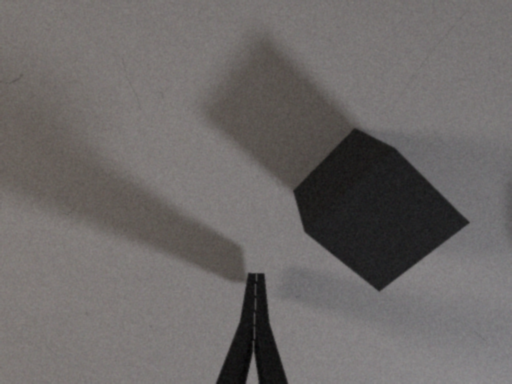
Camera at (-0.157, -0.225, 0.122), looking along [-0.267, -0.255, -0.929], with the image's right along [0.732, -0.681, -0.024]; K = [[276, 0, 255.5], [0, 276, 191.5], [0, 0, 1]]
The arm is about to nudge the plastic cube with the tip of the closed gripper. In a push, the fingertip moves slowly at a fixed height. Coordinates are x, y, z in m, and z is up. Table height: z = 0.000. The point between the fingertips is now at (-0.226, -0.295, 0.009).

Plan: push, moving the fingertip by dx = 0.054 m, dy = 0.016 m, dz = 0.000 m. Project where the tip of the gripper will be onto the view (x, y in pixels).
(321, 201)

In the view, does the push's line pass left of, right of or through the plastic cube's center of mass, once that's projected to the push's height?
Left of it

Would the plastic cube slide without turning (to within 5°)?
No.

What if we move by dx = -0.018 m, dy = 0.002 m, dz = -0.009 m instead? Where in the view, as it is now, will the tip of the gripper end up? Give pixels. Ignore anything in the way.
(229, 292)

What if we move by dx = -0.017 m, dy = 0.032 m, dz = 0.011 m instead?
(182, 282)
